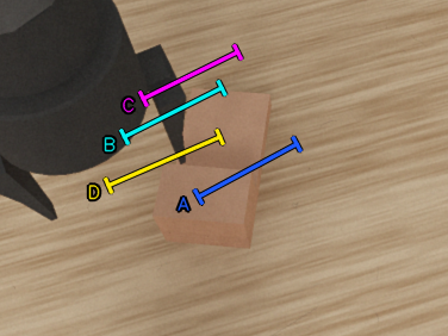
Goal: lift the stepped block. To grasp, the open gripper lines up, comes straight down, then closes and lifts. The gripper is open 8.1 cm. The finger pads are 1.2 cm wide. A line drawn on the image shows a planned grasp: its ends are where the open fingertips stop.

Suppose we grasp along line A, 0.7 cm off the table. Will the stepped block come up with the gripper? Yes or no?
No
